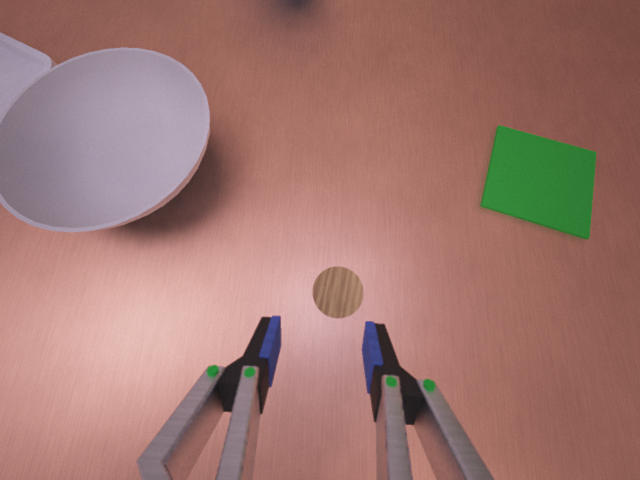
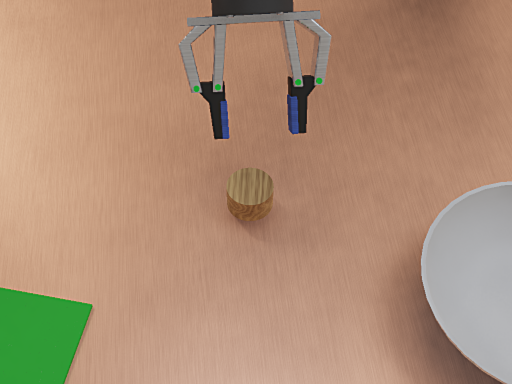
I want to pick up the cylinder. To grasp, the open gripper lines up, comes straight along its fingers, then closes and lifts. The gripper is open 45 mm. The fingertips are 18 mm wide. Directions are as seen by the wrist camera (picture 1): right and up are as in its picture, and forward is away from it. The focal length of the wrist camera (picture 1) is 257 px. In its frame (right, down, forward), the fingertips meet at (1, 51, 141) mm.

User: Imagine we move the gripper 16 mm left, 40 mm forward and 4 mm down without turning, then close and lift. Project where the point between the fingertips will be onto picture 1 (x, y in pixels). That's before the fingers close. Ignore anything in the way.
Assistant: (299, 317)

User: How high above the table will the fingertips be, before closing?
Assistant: 9 mm

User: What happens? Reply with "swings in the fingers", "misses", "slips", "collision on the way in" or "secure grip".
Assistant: collision on the way in
